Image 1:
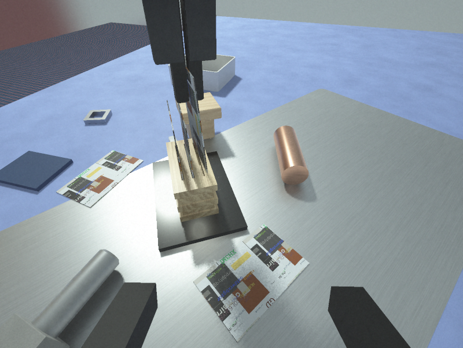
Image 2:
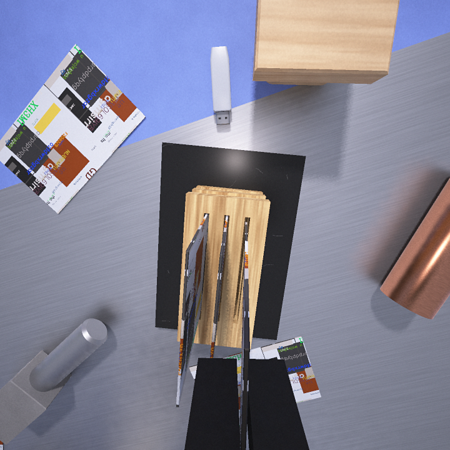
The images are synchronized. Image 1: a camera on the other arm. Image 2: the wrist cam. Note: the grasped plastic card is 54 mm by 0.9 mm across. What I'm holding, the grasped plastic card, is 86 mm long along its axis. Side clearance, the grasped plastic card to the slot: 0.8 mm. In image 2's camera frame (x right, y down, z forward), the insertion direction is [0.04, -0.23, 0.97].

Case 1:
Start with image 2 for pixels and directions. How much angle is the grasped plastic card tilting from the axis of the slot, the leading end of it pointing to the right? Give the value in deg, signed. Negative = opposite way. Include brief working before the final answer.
Leading end at [244, 277]
50 mm back along its center line: [243, 346]
If it were straight, that would be at [249, 347]
The difference has a component of 6.2 px to the left
At about 3.35 px/mm, that's 6.2 / 3.35 = 1.9 mm
Its back end leans asin(1.9 / 50) = 2° that way, so its leading end points to the right
Answer: 2
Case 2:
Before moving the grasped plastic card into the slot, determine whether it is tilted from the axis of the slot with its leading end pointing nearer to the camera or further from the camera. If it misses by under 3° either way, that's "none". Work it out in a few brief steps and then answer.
If it were straight, the grasped plastic card would be seen about 24° from end-on
It's seen about 24° from end-on
Its back end leans 24 - 24 = 0°
Answer: none
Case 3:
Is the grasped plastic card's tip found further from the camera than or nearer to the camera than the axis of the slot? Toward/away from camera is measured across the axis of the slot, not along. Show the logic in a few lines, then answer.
Image 2: leading end at [244, 277], slot at [241, 272]
Image 1: leading end at [199, 156], slot at [198, 157]
Let g be the gap along the axis, d the offset away from image 2's camera, and s the offset to the right in image 2
s ≈ 1.5 mm
In image 2 it looks 2.0 mm out along the axis: 0.4 g + 0.92 d - 0.01 s = 2.0
In image 1 it looks 1.5 mm out along the axis: 0.78 g - 0.6 d + 0.17 s = 1.5
Solving: g = 2.5 mm, d = 1.1 mm
Answer: further
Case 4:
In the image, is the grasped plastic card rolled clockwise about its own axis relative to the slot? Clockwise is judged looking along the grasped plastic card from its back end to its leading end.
no
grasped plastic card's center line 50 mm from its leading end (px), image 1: [192, 110]
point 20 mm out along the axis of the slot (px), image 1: [196, 141]
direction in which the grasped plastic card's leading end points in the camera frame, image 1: [0.03, 0.72, 0.70]
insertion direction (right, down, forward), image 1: [0.00, 0.72, 0.69]
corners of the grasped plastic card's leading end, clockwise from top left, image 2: [245, 224], [247, 224], [243, 324], [242, 324]
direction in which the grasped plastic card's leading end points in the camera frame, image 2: [0.07, -0.23, 0.97]
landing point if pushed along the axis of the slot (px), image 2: [244, 274]
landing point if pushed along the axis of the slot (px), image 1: [199, 158]
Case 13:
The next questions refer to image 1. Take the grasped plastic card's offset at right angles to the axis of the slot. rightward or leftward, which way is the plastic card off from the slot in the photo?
rightward
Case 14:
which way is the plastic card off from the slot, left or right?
right
